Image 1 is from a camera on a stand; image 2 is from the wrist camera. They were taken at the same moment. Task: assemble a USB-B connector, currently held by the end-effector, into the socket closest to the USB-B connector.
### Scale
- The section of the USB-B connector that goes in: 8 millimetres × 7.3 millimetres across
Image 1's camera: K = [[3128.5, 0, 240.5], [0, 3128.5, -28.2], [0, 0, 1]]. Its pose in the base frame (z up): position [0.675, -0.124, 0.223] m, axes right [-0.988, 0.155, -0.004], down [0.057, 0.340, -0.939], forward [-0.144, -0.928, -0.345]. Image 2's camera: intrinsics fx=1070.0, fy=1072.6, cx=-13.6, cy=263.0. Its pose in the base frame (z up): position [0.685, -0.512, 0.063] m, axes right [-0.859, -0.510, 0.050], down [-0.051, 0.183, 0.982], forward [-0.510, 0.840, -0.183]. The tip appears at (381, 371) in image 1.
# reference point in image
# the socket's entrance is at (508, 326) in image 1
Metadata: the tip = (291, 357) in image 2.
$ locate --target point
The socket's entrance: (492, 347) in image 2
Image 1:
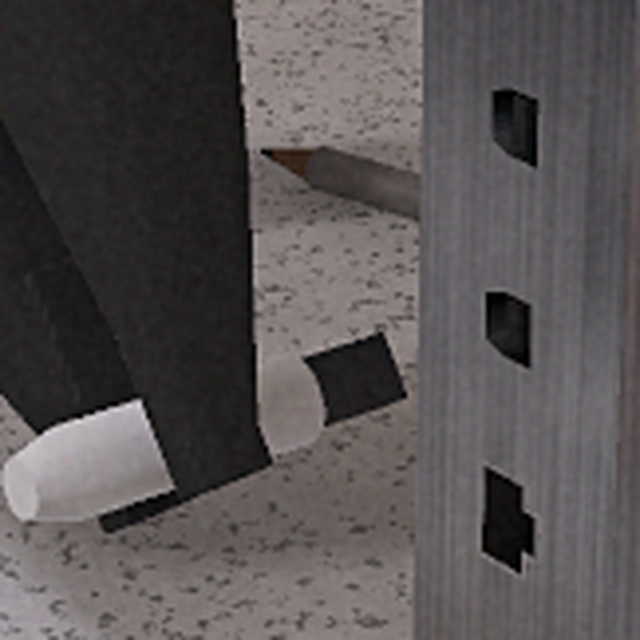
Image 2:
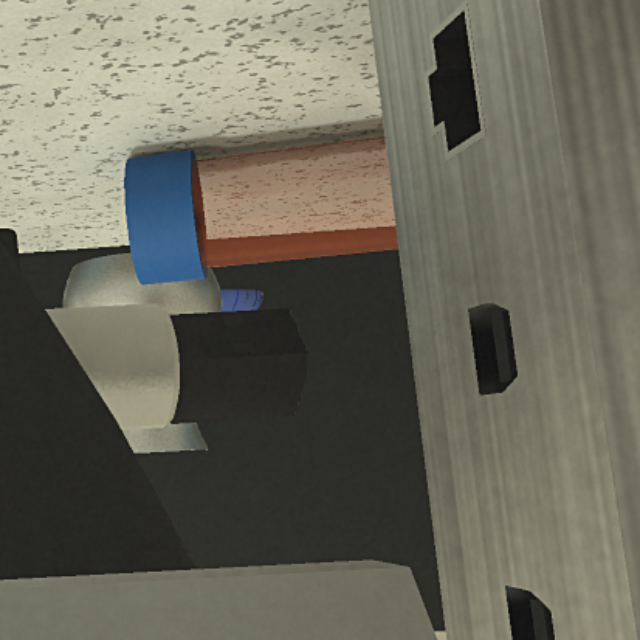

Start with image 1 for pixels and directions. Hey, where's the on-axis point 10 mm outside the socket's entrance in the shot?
(446, 351)

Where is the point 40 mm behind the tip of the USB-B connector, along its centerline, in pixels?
(89, 466)

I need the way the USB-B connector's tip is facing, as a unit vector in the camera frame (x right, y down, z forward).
[0.82, -0.19, 0.55]

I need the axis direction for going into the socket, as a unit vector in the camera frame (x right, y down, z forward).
[0.78, -0.22, 0.59]

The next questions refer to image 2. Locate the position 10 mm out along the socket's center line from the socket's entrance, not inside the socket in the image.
(387, 352)

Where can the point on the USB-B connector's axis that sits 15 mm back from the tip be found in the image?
(132, 366)

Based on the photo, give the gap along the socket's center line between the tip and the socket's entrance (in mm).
19.4 mm

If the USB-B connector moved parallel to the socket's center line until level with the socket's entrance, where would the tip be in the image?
(497, 347)

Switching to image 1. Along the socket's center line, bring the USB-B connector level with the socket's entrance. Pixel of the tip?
(503, 323)

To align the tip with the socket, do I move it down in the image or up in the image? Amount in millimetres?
down, 0.6 mm

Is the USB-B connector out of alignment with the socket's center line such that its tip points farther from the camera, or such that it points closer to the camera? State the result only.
closer

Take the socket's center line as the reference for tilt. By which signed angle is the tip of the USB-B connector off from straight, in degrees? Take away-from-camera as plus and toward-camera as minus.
-2°

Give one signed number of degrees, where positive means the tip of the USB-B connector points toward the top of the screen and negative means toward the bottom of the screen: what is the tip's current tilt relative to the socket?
-3

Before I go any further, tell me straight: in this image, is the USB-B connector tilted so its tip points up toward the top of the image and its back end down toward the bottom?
No

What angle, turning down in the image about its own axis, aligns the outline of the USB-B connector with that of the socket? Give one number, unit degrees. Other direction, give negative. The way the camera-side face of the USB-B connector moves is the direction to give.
36

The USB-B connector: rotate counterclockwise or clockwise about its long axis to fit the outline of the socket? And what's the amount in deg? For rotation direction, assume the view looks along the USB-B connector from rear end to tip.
clockwise, 36°

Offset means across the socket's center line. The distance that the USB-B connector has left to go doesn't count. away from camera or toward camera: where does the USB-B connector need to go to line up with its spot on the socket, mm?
toward camera, 0.7 mm

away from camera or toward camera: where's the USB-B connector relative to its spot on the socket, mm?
away from camera, 0.7 mm

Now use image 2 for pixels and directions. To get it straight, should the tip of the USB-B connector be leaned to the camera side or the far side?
Lean it 4° to the camera side.

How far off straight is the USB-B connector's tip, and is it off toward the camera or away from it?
4°, away from the camera

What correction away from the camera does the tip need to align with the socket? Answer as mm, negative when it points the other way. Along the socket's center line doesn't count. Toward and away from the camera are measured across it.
0.9

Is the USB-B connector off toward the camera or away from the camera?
toward the camera

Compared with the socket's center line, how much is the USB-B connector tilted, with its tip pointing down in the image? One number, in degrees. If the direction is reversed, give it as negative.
-1

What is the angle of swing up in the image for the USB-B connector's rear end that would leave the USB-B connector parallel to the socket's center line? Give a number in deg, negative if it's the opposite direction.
1
